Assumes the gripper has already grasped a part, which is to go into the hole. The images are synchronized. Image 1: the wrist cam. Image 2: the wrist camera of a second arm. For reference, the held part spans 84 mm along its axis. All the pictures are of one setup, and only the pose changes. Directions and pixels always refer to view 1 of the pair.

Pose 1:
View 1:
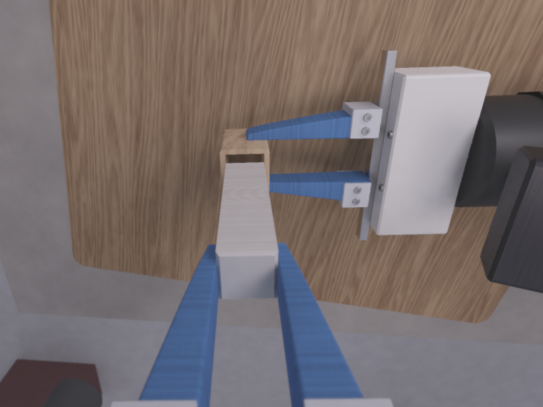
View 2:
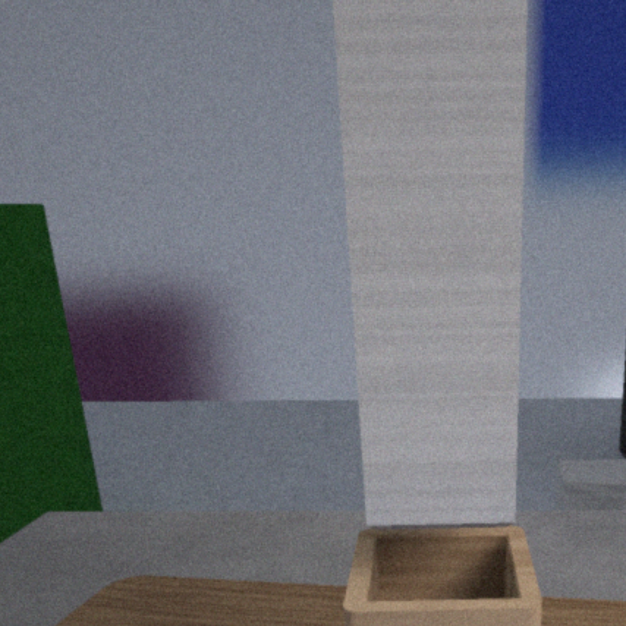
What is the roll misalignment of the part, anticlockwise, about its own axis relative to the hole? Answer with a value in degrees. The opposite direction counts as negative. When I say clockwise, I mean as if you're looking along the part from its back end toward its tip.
0
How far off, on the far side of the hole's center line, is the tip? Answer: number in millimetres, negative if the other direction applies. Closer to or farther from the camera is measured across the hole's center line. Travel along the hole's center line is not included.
0
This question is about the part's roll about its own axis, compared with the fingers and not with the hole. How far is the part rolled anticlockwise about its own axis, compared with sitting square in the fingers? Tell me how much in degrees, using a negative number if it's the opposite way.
0
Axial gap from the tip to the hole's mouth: 10 mm

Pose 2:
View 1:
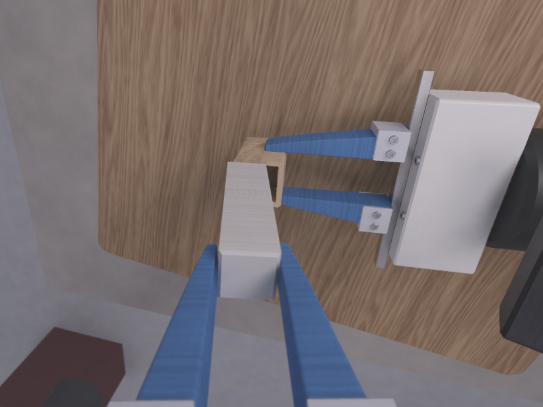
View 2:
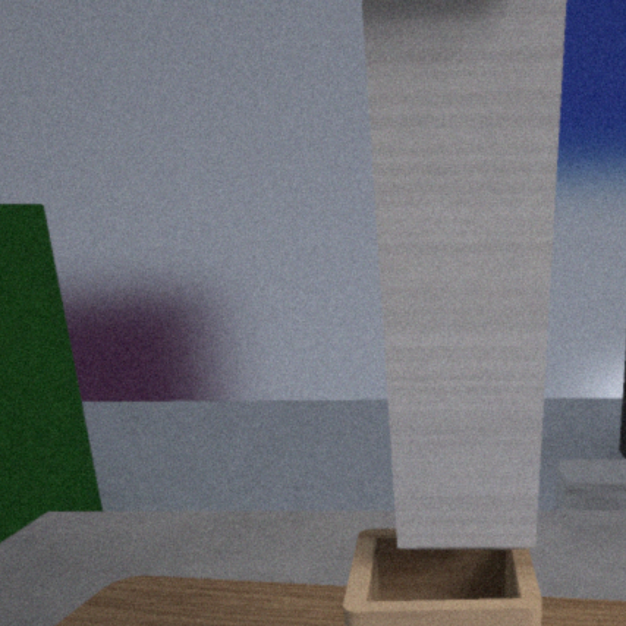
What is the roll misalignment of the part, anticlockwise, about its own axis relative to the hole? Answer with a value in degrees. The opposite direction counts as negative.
-2
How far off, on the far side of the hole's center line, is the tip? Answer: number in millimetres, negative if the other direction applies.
-2
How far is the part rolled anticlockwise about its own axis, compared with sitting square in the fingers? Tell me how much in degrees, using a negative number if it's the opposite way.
-5
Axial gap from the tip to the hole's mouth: 5 mm

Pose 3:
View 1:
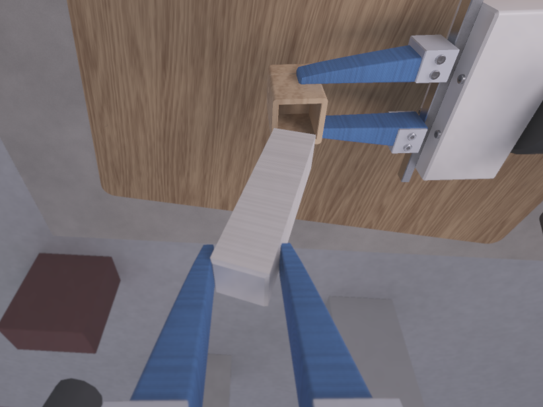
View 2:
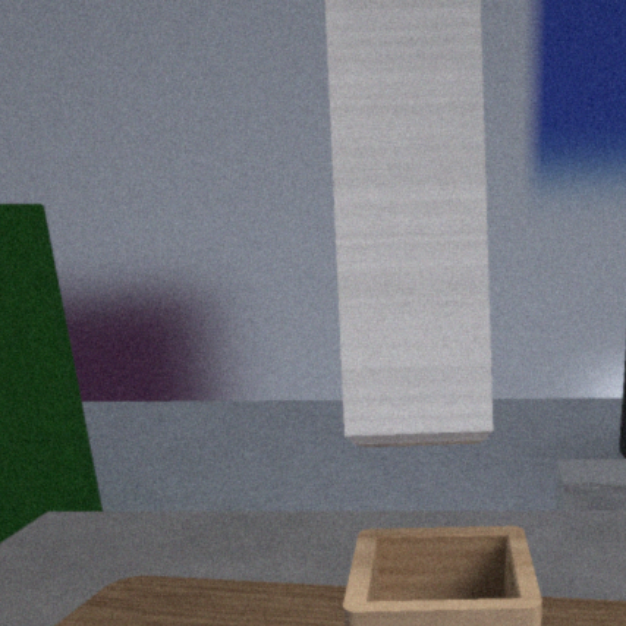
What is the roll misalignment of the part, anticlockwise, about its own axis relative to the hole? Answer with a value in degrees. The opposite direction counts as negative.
0
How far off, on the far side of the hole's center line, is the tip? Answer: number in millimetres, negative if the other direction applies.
2
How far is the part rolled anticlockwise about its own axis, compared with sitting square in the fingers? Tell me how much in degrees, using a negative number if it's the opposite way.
0
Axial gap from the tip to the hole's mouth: 18 mm

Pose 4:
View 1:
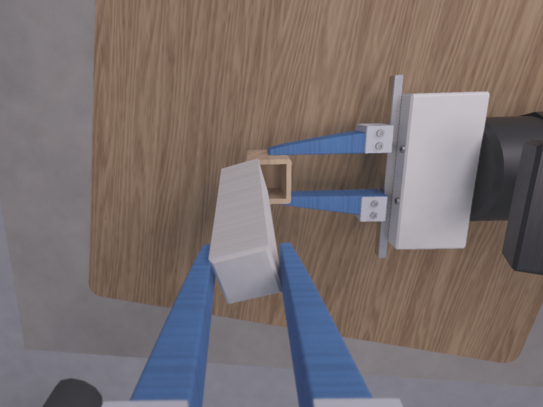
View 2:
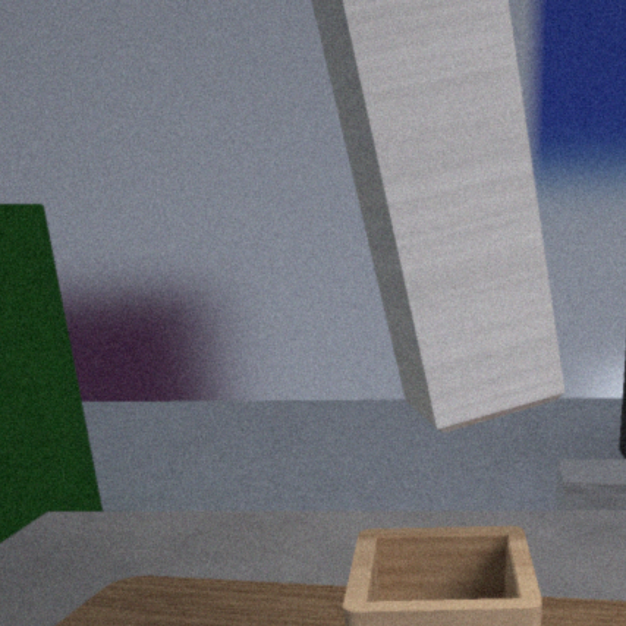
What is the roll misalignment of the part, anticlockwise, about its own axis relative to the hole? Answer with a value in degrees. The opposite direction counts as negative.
15
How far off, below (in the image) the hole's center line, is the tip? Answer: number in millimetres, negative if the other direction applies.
-7
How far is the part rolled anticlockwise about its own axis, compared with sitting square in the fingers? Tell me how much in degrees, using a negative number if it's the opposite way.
15
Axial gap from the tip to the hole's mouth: 22 mm

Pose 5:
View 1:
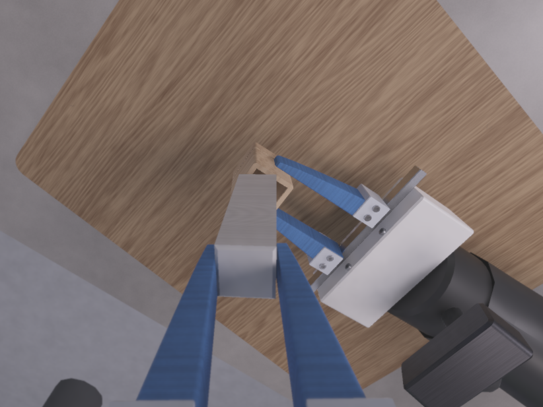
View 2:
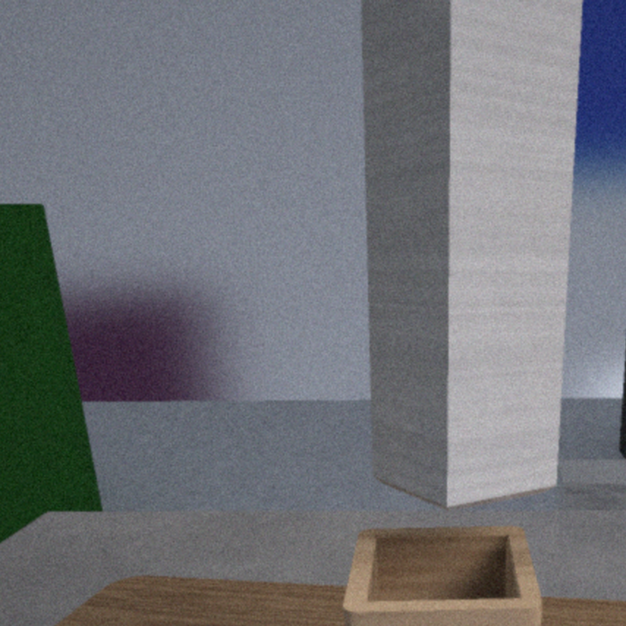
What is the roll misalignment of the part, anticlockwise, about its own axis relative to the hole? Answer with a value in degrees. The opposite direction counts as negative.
35
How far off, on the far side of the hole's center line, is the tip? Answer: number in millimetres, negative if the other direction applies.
-6
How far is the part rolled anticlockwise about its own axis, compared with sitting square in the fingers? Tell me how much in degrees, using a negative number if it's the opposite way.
0
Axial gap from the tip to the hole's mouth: 11 mm

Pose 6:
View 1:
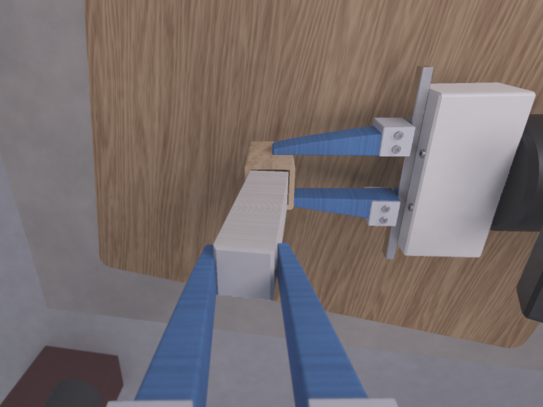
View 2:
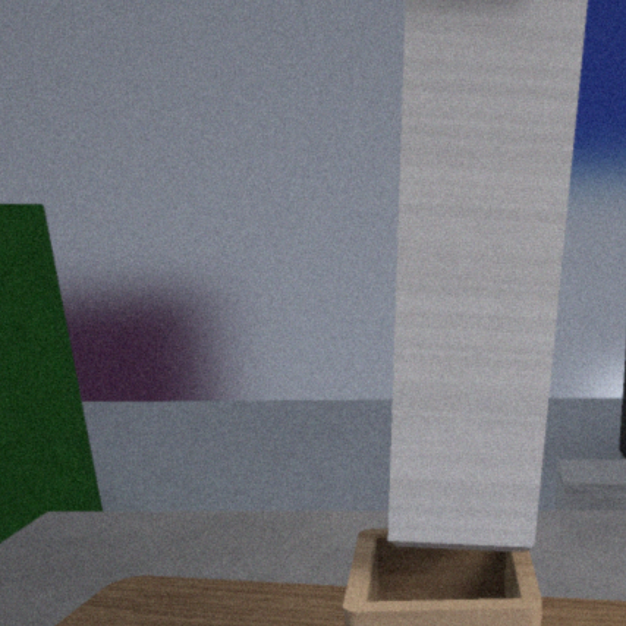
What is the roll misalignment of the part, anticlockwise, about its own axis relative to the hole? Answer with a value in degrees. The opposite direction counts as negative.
0
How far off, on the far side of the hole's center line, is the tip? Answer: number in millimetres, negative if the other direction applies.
-3
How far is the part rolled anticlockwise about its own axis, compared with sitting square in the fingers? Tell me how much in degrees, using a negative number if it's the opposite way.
-1
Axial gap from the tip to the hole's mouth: 6 mm
